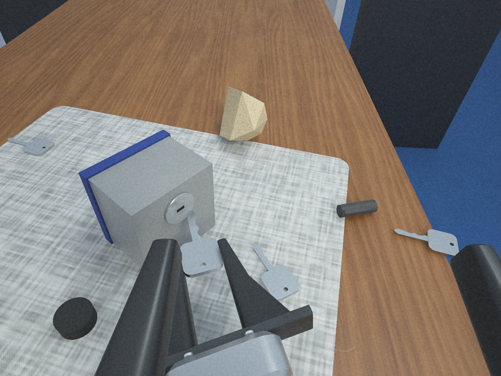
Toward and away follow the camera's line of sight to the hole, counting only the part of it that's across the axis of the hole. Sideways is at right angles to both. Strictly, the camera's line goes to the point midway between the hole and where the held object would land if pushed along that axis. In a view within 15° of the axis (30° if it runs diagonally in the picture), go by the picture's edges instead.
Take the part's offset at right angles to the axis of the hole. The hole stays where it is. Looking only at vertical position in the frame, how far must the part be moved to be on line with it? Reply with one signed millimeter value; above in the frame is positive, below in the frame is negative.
-3.0 mm
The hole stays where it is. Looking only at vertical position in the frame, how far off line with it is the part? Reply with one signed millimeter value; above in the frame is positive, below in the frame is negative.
+3.0 mm
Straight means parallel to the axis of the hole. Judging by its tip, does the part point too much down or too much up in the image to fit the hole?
up
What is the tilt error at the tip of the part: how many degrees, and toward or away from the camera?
18.3° away from the camera
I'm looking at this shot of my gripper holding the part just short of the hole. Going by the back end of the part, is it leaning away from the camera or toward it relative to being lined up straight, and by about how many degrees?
Toward the camera, 18.3°
